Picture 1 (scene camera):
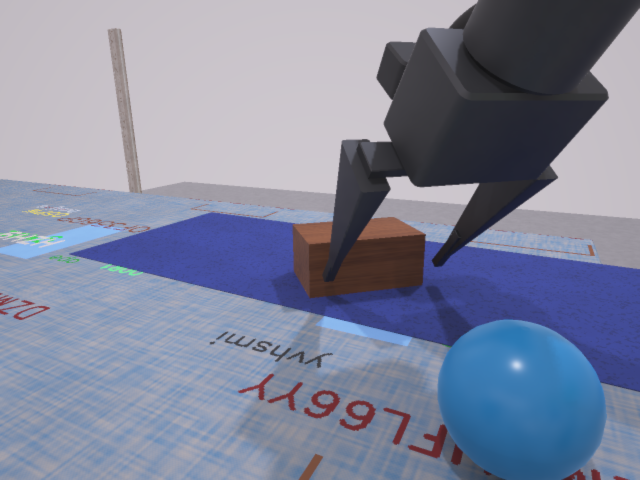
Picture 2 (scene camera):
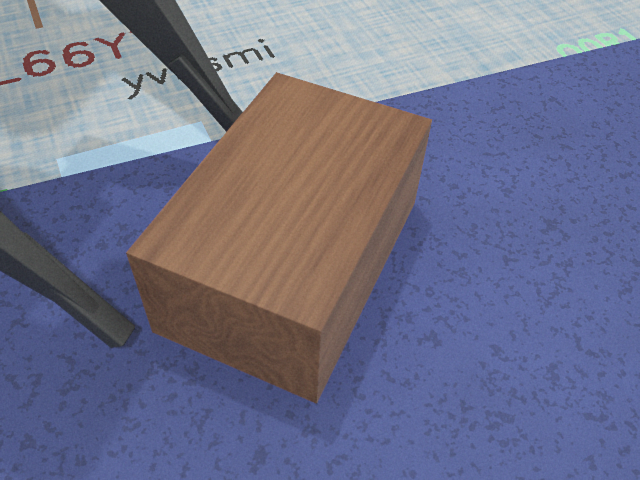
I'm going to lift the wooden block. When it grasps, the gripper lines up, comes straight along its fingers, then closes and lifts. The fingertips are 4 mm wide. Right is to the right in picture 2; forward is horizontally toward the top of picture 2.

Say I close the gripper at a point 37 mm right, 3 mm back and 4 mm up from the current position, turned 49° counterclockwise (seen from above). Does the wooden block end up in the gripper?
No.
